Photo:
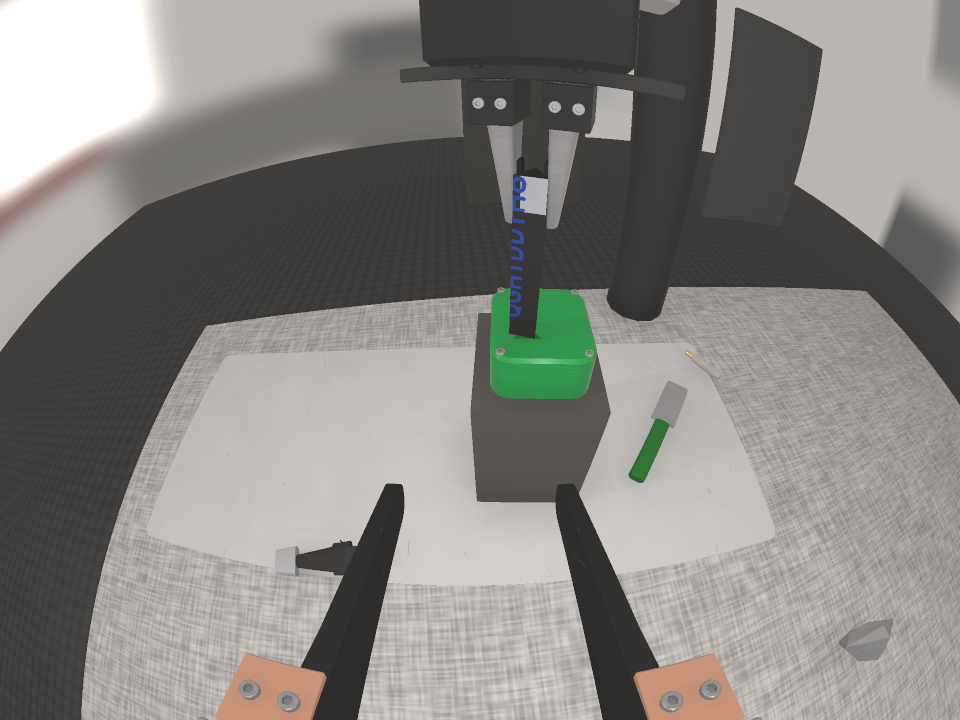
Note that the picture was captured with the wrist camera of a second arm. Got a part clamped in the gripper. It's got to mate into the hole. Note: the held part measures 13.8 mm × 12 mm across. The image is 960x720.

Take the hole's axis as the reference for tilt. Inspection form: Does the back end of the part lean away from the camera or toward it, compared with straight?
The back end leans 3.4° toward the camera.

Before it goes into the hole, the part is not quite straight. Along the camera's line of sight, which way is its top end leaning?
Toward the camera

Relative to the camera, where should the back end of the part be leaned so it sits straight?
Away from the camera

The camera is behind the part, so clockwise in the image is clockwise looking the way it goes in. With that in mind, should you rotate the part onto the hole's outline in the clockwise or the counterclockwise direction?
Rotate it in the counterclockwise direction.

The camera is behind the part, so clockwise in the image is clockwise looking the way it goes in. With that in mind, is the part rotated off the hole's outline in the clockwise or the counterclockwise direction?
It's rotated off in the clockwise direction.

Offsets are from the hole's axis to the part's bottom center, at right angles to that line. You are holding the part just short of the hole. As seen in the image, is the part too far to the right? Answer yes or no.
No

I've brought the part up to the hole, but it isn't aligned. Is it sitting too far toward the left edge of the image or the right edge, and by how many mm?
The left edge, 1.9 mm

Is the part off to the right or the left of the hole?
It's off to the left.
